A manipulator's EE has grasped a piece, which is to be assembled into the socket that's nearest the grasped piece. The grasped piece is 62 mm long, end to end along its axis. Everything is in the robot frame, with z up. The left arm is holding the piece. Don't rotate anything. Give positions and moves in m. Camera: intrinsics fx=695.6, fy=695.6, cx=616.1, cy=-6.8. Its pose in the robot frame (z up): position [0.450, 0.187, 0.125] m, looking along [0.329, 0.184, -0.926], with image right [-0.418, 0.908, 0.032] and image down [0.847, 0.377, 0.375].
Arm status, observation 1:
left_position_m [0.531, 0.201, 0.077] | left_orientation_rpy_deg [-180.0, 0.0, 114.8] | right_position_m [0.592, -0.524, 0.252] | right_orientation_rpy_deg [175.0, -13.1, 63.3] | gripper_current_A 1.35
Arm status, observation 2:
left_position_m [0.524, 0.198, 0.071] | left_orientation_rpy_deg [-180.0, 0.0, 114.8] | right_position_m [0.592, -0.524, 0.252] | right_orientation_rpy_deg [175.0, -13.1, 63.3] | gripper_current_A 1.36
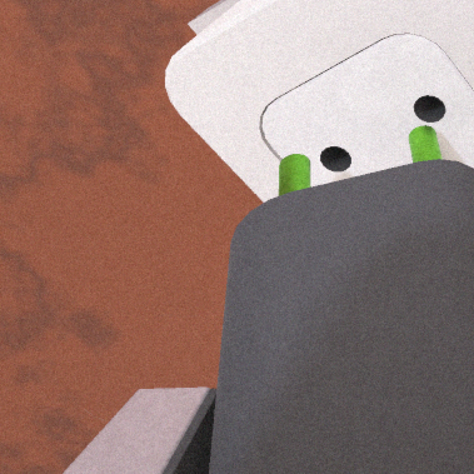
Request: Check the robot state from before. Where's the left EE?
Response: [0.524, 0.198, 0.071]
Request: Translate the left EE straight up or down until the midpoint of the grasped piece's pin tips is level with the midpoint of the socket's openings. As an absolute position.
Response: [0.524, 0.198, 0.066]
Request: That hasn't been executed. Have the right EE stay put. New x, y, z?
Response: [0.592, -0.524, 0.252]
